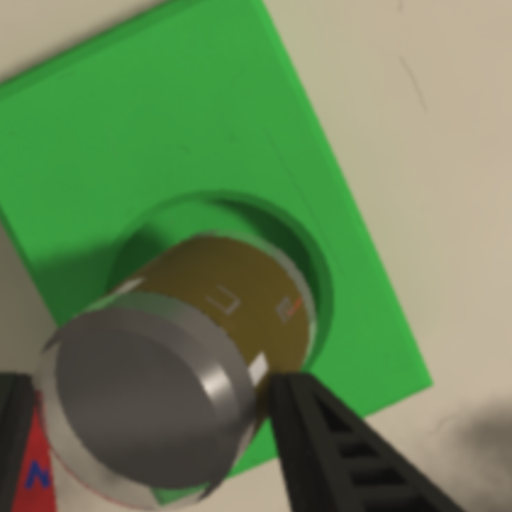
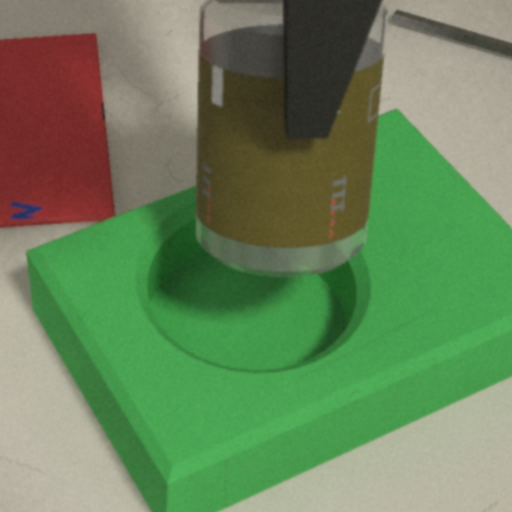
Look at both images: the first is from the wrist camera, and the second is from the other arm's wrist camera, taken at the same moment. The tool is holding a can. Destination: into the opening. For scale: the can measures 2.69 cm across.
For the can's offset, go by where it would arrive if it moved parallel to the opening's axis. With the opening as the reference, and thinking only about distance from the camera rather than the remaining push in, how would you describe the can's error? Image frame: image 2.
Closer to the camera than the target
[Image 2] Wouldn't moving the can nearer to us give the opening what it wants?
No
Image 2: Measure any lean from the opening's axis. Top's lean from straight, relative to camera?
22° away from the camera.
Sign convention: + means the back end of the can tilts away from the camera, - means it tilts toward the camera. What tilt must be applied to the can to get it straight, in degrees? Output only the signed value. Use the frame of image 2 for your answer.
-22
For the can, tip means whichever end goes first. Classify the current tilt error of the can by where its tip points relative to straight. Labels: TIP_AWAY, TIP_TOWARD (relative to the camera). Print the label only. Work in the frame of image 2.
TIP_TOWARD
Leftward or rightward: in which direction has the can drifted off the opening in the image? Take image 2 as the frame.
Rightward
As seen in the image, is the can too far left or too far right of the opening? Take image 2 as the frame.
Too far right
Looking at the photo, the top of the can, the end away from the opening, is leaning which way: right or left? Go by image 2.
left
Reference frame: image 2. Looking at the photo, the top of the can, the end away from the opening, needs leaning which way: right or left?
right
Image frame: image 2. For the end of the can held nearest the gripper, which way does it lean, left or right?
left
